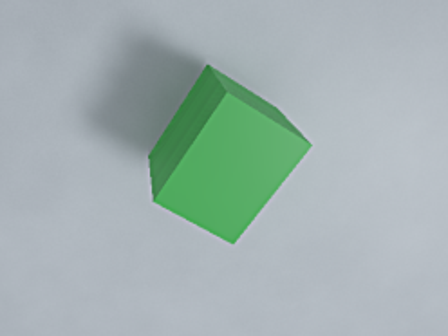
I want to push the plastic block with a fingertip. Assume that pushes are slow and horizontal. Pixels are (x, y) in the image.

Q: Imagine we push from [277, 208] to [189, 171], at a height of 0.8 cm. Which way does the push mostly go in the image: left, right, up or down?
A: left

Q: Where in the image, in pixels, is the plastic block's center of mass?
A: [219, 151]

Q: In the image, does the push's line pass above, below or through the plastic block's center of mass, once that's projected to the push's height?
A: Below it

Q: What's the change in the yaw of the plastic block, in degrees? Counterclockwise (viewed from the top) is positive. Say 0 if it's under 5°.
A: -49
